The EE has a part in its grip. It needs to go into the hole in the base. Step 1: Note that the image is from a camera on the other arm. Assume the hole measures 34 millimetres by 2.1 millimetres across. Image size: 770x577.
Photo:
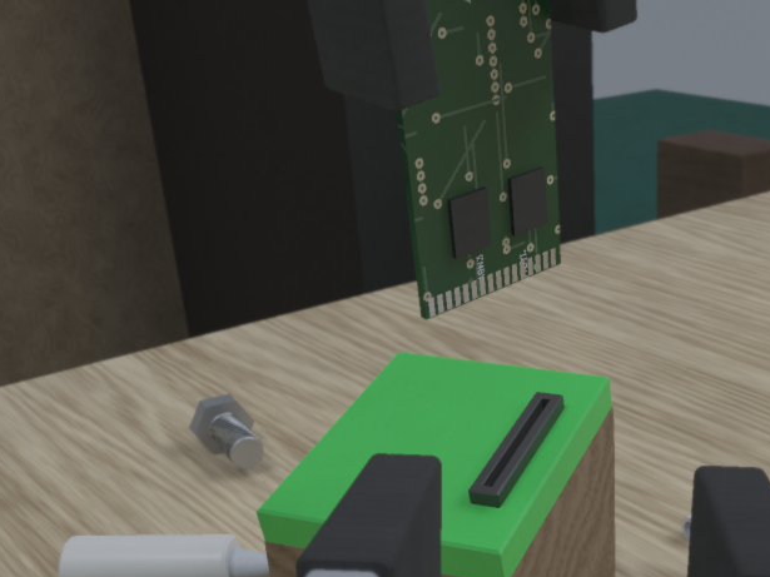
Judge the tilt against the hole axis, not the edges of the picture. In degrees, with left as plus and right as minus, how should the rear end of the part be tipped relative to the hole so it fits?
+3.4°
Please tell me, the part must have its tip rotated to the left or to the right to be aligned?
To the right.
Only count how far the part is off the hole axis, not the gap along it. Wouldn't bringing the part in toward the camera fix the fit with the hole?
No
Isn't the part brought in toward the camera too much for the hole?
Yes
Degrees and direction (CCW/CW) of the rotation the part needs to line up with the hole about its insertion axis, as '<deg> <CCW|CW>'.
26.2 CCW
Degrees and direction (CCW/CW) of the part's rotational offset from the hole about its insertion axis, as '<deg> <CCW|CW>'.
26.2 CW
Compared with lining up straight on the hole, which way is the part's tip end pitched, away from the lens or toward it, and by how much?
Toward the lens, 2.0°
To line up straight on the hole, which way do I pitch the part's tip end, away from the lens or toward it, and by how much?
Away from the lens, 2.0°
